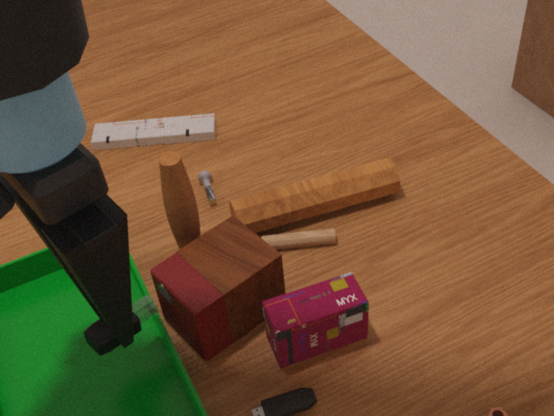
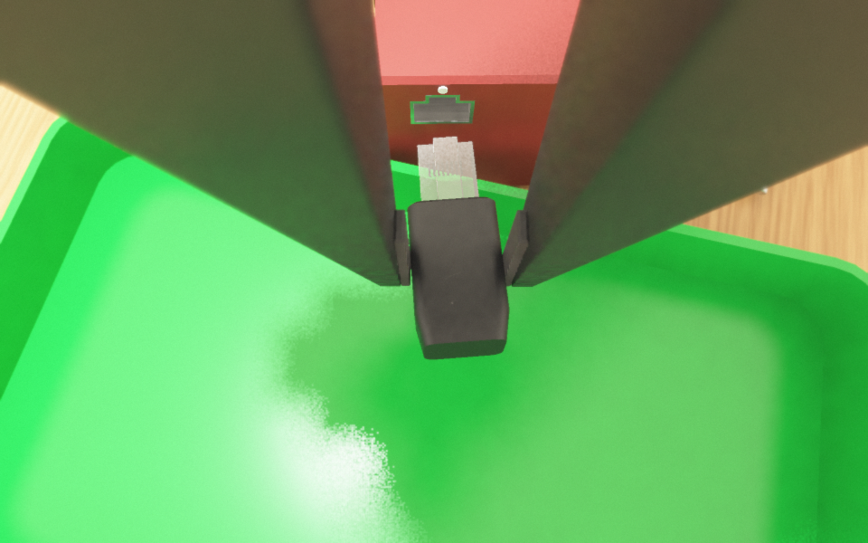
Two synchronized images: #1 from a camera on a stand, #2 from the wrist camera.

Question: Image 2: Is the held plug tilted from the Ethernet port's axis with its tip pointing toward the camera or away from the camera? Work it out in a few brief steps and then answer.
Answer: If it were straight, the held plug would be seen about 61° from end-on
It's seen about 57° from end-on
Its rear end leans 61 - 57 = 4° toward the camera, so its tip points away from the camera
=> away
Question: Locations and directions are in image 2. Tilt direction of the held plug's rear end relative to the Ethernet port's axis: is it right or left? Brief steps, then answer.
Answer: Tip at [444, 151]
30 mm back along its center line: [457, 280]
If it were straight, that would be at [447, 284]
The difference has a component of 9.7 px right
At about 5.03 px/mm, that's 9.7 / 5.03 = 1.9 mm
Its rear end leans asin(1.9 / 30) = 4° that way, so its tip points left
=> right
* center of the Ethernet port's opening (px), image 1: [164, 294]
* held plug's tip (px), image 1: [152, 303]
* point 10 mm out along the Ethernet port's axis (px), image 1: [151, 303]
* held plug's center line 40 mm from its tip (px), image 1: [98, 339]
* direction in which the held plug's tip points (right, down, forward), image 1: [0.72, -0.47, 0.52]
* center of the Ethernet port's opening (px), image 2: [442, 112]
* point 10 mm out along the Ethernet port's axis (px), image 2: [442, 152]
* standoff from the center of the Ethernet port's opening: 9.7 mm
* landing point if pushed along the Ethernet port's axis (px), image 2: [443, 112]
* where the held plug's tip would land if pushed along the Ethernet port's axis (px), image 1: [165, 294]
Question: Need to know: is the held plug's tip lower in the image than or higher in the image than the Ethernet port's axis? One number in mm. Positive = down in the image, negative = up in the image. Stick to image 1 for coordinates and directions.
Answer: 0.3
